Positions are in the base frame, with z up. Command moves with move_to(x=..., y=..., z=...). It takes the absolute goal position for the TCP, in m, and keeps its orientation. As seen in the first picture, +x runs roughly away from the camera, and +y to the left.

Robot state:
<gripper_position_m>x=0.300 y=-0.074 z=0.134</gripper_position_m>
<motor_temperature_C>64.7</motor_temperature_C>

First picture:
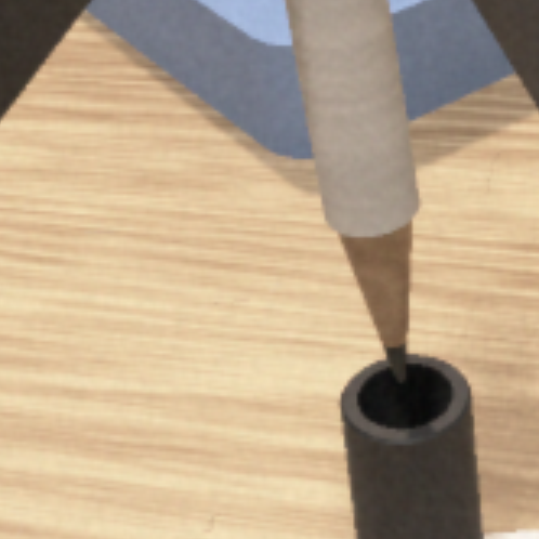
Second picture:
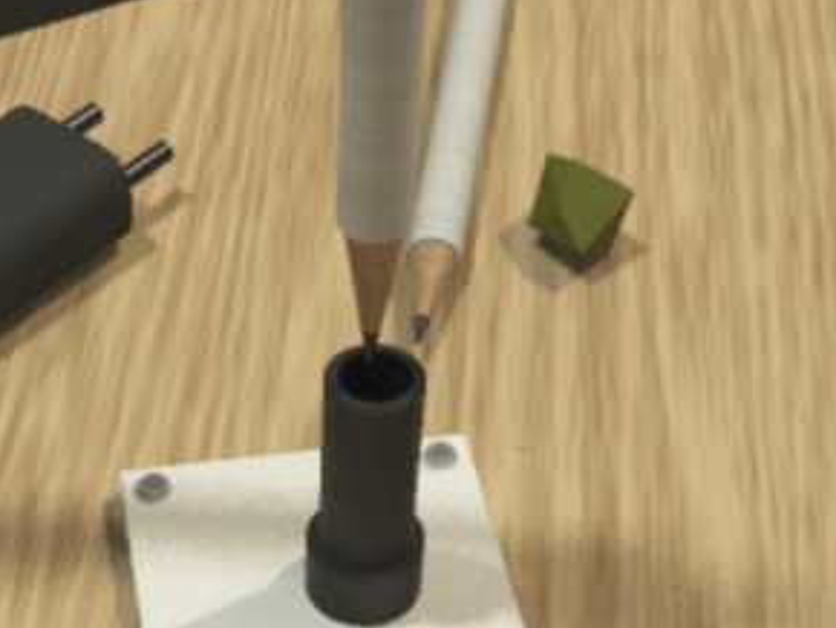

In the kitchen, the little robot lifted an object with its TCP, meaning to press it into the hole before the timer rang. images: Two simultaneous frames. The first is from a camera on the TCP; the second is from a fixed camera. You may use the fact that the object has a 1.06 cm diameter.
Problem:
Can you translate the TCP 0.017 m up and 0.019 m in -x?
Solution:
move_to(x=0.281, y=-0.074, z=0.151)
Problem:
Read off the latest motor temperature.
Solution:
64.7 C
